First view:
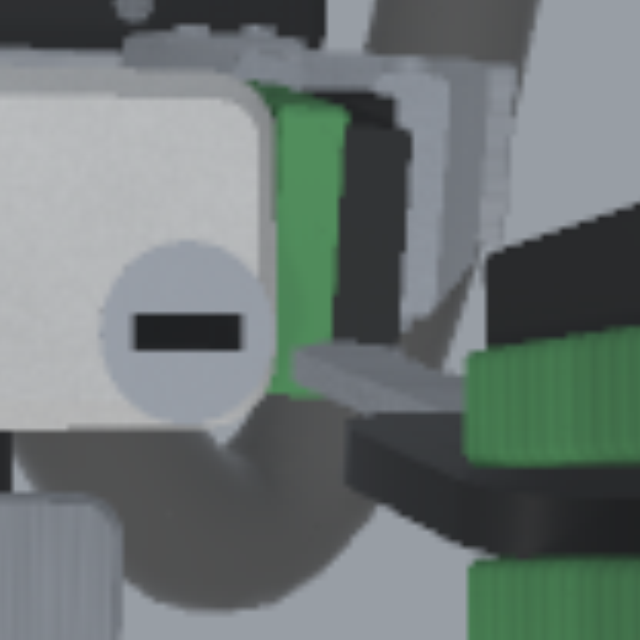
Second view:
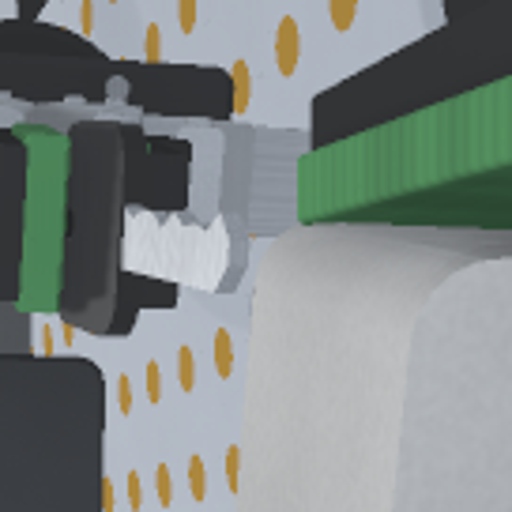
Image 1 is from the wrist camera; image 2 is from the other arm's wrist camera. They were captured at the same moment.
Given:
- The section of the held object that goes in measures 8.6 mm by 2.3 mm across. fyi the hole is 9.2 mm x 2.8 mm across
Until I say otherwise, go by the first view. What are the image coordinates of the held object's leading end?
x=335, y=358

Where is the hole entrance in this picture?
x=187, y=332

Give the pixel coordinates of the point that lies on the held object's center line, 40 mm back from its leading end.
x=575, y=457

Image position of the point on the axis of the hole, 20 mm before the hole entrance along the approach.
x=273, y=334

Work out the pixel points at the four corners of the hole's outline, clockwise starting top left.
x=132, y=315, x=241, y=315, x=241, y=350, x=132, y=350

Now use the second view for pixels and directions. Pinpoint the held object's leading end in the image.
x=238, y=253

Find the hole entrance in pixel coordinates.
x=328, y=314

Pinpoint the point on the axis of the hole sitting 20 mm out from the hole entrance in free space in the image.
x=264, y=288

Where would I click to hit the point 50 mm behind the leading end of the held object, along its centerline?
x=91, y=225

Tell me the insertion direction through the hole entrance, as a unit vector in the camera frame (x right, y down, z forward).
[0.14, 0.20, -0.97]

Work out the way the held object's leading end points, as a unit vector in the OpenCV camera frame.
[0.26, 0.18, -0.95]

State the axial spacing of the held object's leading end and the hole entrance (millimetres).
24 mm

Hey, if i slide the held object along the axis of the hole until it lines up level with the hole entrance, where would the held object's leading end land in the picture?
x=313, y=278

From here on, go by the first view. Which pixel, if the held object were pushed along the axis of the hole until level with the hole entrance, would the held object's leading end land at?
x=223, y=353

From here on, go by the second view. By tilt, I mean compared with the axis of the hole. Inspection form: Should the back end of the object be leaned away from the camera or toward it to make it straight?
The back end should be leaned 6° away from the camera.

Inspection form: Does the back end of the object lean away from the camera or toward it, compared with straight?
The back end leans 6° toward the camera.

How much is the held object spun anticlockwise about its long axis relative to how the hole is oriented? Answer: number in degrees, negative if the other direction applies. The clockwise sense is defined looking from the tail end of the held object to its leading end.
0

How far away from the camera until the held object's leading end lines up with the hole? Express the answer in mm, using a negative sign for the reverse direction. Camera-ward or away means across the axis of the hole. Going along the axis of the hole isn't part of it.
2

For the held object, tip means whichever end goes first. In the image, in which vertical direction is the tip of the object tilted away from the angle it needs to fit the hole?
Up

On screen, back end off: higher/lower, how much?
Lower, 3°

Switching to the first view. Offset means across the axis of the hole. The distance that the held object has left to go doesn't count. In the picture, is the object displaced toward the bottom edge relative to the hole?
Yes
